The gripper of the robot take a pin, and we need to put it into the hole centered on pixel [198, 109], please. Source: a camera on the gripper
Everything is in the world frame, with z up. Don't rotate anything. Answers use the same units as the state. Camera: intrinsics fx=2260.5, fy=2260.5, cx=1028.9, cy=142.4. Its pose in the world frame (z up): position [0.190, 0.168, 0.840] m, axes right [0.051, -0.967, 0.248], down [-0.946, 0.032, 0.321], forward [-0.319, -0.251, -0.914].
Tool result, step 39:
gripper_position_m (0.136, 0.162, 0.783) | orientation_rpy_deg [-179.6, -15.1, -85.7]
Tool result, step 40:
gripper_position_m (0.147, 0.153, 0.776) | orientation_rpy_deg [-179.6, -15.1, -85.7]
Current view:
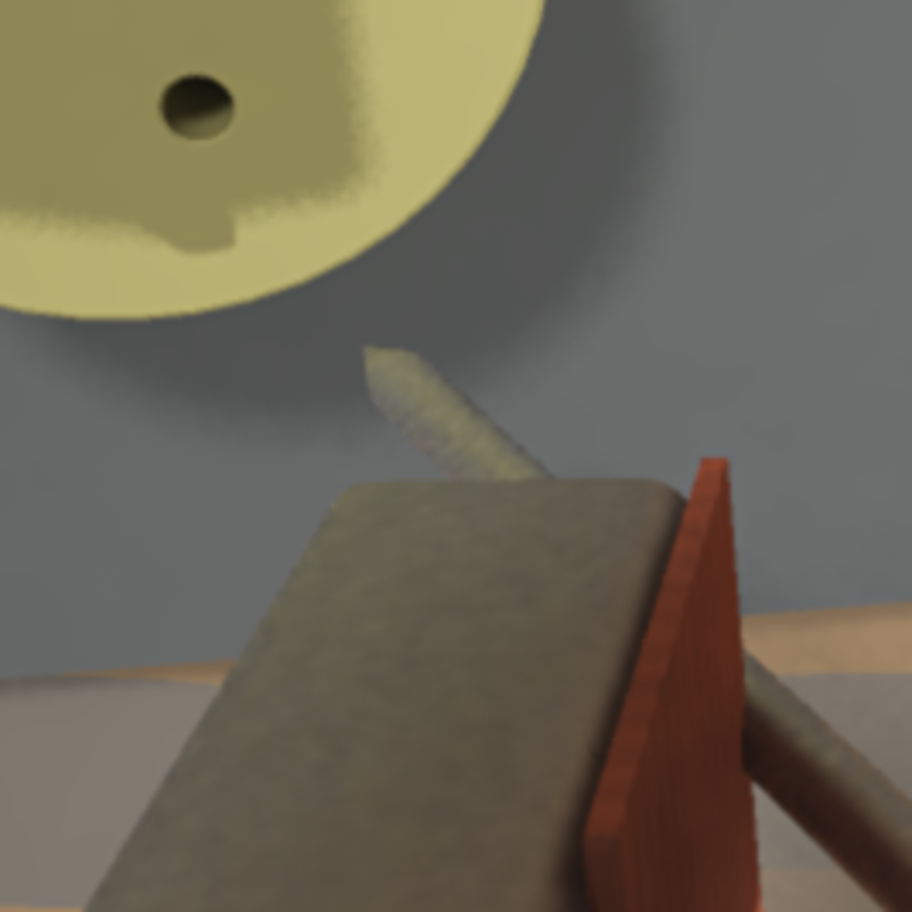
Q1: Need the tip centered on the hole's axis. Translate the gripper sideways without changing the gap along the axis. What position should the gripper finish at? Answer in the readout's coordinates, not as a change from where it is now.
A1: (0.156, 0.161, 0.776)

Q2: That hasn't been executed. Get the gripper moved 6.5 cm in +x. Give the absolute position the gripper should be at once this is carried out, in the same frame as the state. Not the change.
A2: (0.212, 0.153, 0.776)

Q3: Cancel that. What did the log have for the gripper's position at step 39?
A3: (0.136, 0.162, 0.783)
